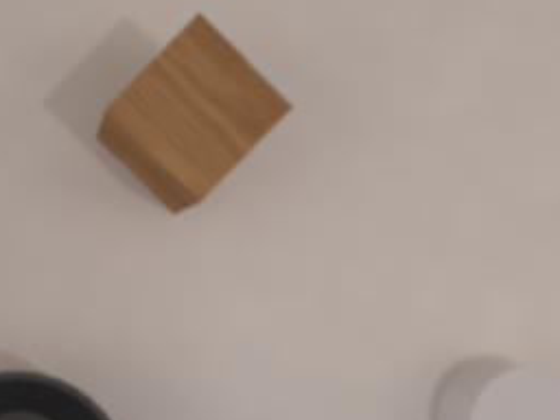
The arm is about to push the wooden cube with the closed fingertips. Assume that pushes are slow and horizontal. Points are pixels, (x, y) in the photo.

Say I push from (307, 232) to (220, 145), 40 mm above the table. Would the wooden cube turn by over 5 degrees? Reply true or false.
false
